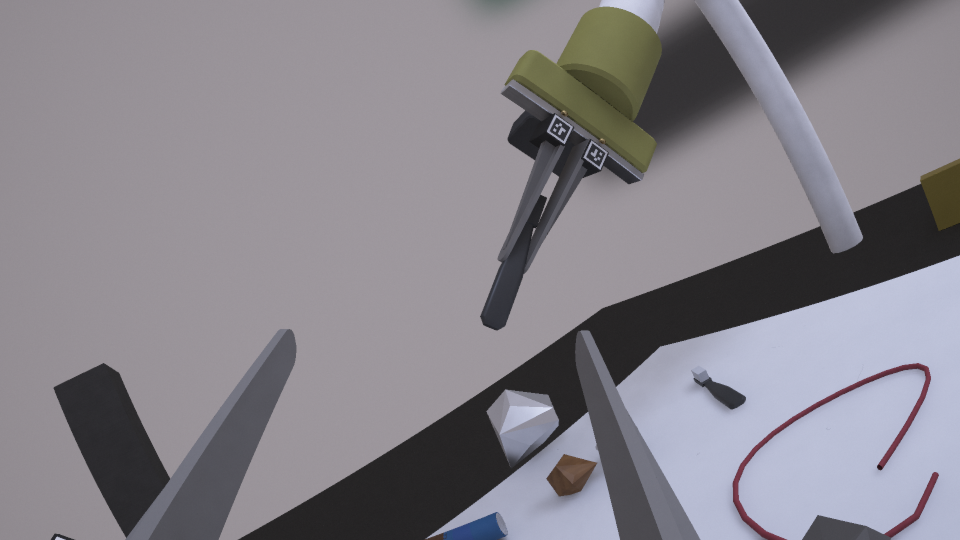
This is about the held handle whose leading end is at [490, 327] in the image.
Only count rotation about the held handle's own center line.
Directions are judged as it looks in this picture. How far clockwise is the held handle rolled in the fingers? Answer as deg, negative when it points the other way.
-16.7

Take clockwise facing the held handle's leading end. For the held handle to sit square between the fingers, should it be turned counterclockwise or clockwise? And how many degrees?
clockwise, 16.7°

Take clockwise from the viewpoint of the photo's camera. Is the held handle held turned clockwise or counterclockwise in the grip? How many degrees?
counterclockwise, 16.7°
